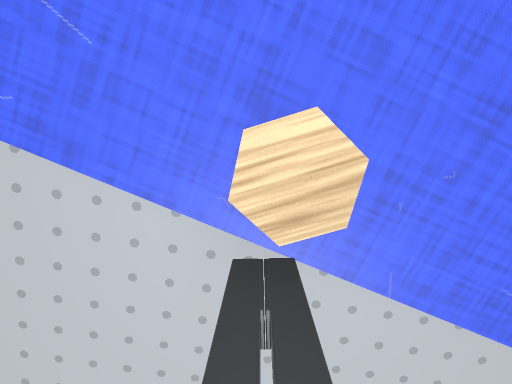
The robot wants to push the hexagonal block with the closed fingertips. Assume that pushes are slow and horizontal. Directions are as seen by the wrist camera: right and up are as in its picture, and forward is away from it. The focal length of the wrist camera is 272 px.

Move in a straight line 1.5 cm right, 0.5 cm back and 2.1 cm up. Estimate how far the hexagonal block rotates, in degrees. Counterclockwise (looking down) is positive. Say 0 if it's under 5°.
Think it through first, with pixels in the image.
The push goes from (263, 275) to (311, 216).
In the image, it goes mostly up.
The center of mass is at (290, 171).
The push's line passes right of the center of mass.
Pushing up, right of the center of mass, turns it counterclockwise.
Answer: 16

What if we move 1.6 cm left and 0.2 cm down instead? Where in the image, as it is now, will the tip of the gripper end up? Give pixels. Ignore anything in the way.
(219, 281)

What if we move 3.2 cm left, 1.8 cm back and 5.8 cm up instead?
(151, 88)
